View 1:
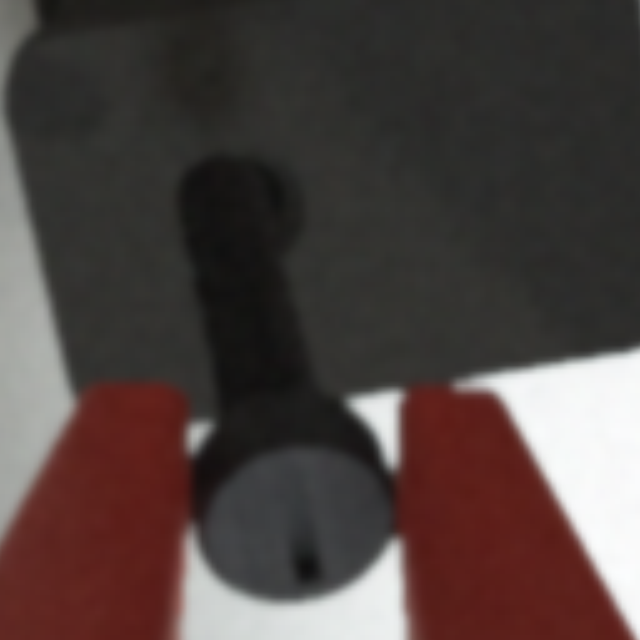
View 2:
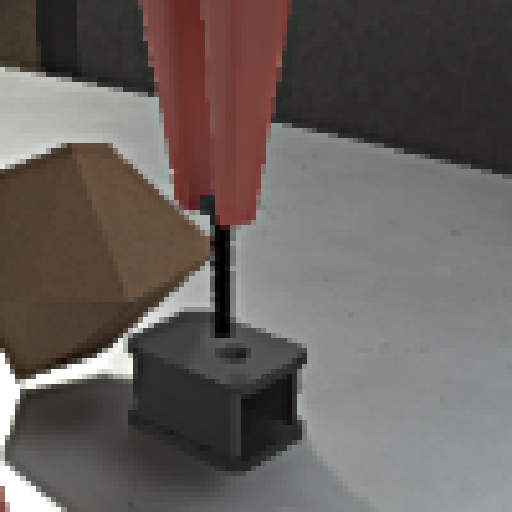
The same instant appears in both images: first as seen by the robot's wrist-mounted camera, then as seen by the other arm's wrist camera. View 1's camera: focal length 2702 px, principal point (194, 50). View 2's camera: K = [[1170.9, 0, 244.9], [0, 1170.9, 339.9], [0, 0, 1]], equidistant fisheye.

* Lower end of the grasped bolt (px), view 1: (219, 191)
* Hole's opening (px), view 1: (236, 209)
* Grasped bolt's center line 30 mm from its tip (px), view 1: (282, 456)
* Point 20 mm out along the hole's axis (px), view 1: (230, 340)
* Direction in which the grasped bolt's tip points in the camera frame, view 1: [-0.11, -0.45, 0.89]
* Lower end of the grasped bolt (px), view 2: (222, 335)
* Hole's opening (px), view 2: (233, 353)
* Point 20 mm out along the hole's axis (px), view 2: (233, 283)
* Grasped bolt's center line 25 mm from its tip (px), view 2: (221, 240)
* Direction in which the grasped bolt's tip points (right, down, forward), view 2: [0.01, 0.97, 0.26]
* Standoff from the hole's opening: 0.0068 m
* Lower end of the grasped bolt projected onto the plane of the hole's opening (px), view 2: (223, 359)
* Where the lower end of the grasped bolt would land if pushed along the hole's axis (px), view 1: (221, 151)
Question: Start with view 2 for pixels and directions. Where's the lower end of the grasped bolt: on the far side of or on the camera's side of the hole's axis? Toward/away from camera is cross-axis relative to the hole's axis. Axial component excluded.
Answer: Camera's side
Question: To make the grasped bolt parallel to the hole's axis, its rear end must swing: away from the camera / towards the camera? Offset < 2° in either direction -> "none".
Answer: Towards
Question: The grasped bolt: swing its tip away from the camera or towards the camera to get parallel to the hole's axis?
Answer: Away
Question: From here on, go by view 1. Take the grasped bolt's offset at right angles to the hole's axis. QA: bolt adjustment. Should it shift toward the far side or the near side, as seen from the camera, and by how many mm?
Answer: Far side, 4.2 mm
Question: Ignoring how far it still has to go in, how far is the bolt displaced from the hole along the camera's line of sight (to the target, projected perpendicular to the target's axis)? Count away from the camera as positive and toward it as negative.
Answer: -4.2 mm
